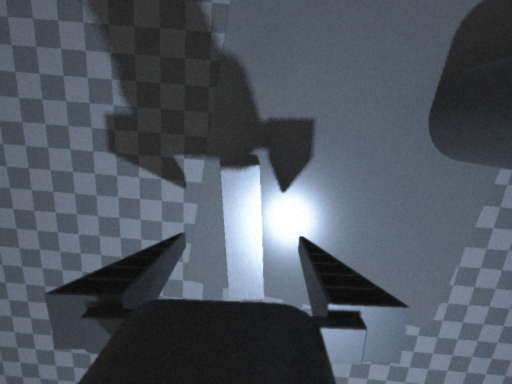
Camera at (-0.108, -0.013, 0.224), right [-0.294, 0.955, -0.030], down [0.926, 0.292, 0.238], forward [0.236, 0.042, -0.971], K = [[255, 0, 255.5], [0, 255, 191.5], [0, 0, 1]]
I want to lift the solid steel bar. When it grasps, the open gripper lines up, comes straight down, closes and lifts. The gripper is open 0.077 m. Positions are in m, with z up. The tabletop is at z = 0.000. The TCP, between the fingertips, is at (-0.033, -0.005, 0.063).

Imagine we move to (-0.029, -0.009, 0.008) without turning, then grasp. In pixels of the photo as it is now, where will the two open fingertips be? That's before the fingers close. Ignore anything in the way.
(199, 216) and (285, 219)

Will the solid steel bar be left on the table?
No.

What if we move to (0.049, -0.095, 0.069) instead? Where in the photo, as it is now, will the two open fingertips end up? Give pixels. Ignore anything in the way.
(36, 307) and (142, 312)

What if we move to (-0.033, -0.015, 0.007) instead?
(193, 210) and (279, 212)

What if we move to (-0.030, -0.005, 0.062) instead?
(185, 242) and (296, 245)
